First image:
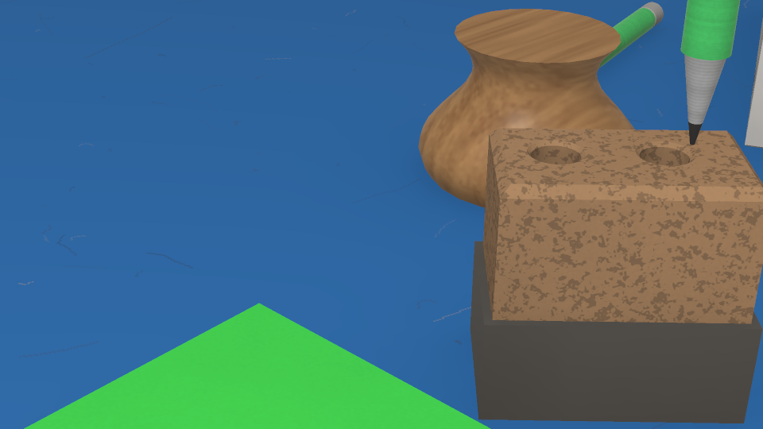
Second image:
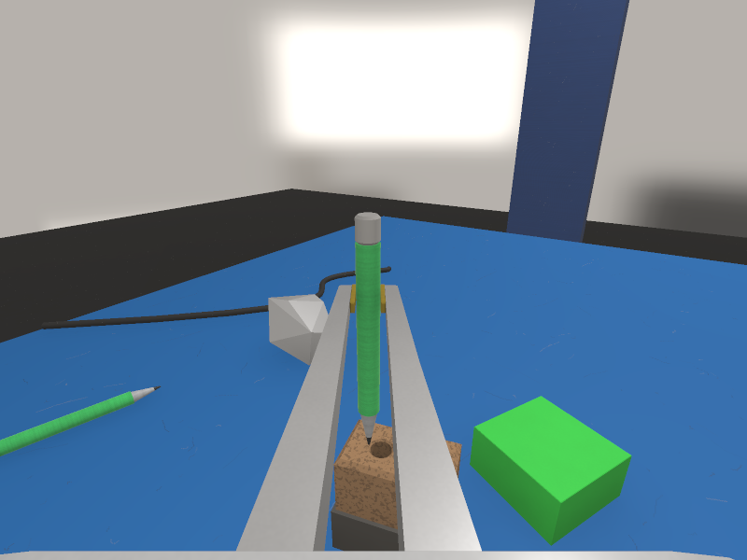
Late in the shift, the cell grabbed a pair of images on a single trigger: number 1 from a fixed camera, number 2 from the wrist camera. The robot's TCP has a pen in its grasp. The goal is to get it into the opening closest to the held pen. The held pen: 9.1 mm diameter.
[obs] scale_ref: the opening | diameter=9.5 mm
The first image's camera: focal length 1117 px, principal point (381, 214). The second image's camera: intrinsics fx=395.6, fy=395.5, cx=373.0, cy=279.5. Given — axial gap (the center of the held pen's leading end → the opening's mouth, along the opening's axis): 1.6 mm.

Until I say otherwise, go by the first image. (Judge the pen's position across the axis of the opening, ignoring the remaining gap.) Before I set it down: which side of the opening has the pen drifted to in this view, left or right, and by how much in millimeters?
Right, 4.7 millimeters
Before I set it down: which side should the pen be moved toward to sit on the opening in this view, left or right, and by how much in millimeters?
Left, 4.7 millimeters
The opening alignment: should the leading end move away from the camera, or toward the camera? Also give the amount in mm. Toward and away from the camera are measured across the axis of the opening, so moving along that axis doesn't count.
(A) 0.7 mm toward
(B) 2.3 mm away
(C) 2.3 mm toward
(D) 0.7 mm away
C
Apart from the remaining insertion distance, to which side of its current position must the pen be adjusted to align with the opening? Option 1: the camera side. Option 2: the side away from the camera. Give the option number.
1
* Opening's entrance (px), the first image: (665, 153)
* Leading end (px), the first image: (692, 143)
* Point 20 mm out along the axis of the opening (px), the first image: (678, 53)
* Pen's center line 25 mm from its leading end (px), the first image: (711, 17)
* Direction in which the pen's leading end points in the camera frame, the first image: [0.00, 0.88, 0.47]
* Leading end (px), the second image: (368, 444)
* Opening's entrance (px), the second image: (380, 448)
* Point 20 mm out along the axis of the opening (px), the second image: (381, 410)
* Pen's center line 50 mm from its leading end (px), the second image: (368, 343)
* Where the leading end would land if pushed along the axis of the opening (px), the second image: (368, 446)
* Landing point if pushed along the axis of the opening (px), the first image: (691, 151)
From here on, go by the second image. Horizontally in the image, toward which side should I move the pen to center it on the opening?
The right.
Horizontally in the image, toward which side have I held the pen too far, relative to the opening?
The left.
